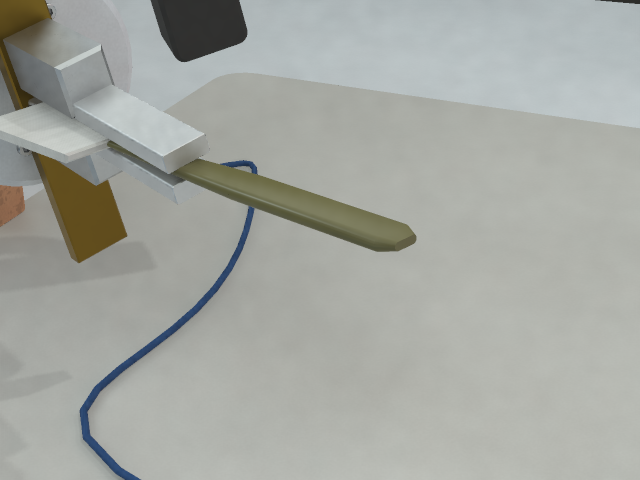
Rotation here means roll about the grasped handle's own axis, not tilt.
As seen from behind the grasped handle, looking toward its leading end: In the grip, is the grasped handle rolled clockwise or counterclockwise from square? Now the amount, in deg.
counterclockwise, 13 deg

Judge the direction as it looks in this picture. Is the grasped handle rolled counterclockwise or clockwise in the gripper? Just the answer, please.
clockwise

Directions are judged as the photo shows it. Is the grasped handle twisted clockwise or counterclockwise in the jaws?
clockwise
